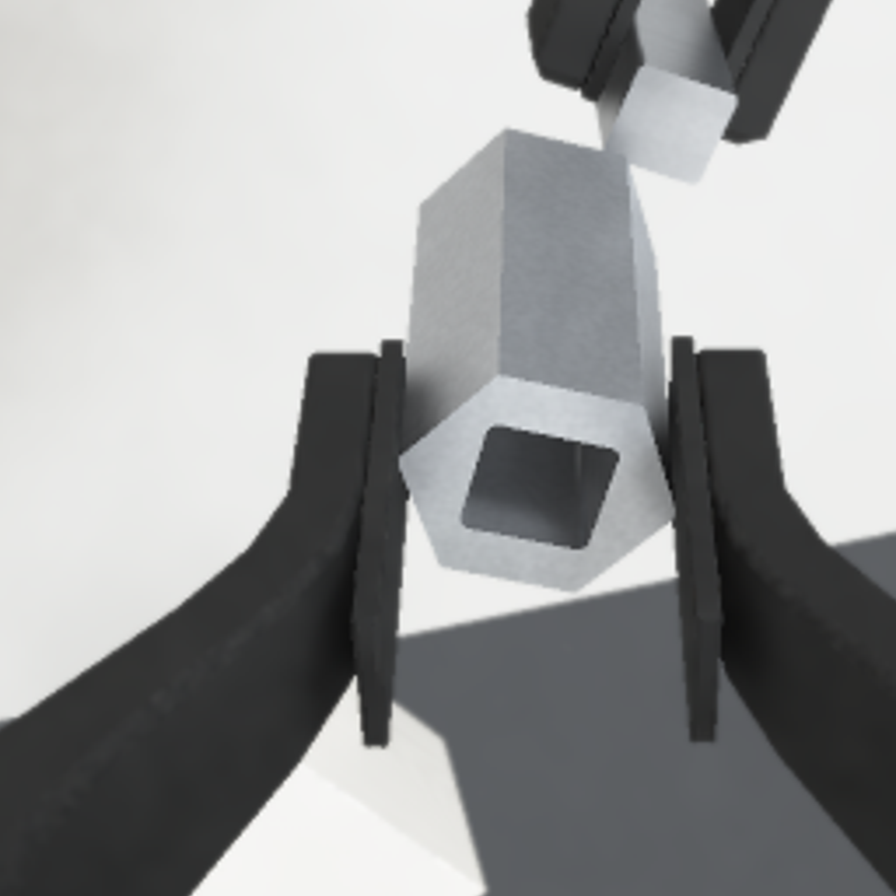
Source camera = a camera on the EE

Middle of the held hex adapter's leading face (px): (539, 230)
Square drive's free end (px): (670, 126)
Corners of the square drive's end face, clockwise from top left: (641, 63), (740, 96), (697, 186), (600, 155)
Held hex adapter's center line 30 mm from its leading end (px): (538, 439)
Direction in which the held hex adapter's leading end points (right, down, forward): [-0.03, -0.61, 0.79]
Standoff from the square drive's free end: 0.76 cm
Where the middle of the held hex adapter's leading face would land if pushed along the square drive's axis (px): (534, 187)
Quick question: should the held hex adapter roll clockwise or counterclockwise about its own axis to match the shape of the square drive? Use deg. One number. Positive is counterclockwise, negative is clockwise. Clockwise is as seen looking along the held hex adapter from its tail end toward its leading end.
-6
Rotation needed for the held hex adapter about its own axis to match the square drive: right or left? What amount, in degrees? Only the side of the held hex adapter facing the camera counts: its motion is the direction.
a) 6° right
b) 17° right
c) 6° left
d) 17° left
a
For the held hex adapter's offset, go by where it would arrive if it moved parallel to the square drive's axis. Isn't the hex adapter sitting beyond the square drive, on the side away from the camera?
Yes
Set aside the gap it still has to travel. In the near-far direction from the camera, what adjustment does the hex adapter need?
Move it nearer the camera.
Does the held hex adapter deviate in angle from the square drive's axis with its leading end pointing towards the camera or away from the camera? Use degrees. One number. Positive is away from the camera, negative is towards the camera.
-1
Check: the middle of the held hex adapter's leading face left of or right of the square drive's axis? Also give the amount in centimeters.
Left, 1.29 cm
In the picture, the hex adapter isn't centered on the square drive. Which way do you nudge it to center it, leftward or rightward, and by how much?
Rightward, 12.9 mm
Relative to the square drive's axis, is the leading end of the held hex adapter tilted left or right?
Right
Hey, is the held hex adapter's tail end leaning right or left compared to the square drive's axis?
Left
